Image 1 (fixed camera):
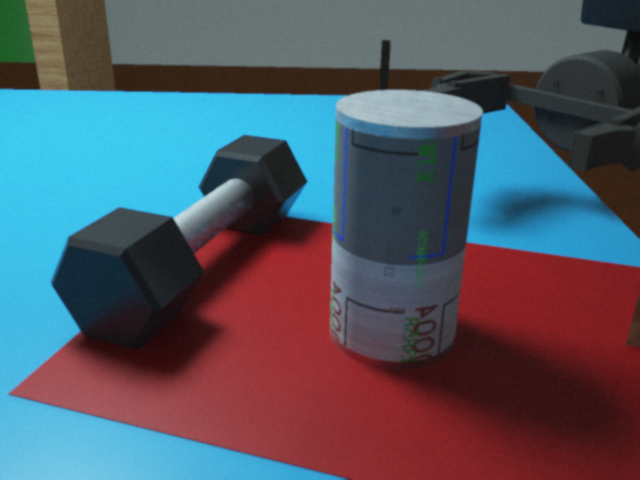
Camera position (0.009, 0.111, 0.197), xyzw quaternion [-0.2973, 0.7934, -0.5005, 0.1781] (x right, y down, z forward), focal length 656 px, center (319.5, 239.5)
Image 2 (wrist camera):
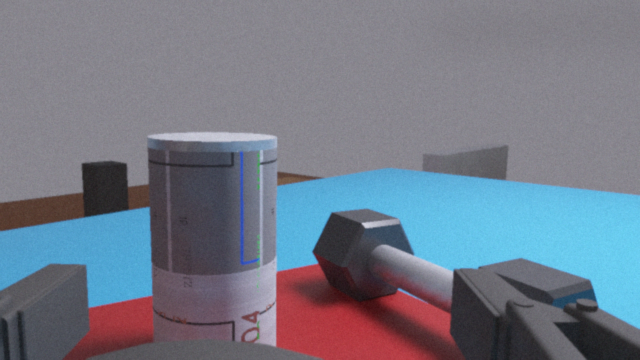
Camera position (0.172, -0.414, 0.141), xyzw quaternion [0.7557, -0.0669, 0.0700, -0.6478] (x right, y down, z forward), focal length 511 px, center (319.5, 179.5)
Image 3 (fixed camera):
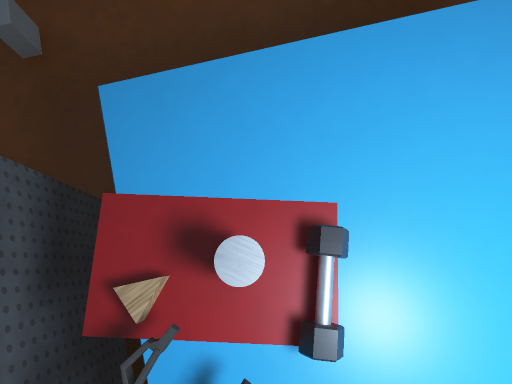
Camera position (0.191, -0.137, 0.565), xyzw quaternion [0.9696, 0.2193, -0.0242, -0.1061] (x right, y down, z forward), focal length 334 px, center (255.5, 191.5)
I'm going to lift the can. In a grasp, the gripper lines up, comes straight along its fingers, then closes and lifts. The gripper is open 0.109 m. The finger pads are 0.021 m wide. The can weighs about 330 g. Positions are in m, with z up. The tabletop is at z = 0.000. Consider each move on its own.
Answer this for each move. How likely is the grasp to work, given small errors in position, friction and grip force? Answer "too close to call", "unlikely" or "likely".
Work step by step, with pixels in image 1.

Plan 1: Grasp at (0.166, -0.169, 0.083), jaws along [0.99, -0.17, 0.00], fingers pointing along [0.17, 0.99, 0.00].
Open fingertips: (366, 146) and (532, 206)
Their height above the table: 0.083 m
Way in: clear.
The fingers overlap it by 0.004 m from their tips.
They only catch its edge, so the first finger pushes it aside.
Answer: unlikely

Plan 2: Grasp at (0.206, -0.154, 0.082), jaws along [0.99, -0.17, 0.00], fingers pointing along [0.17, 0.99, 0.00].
Open fingertips: (296, 139) and (438, 194)
Their height above the table: 0.082 m
Way in: a finger hits the can at (469, 166).
Answer: unlikely
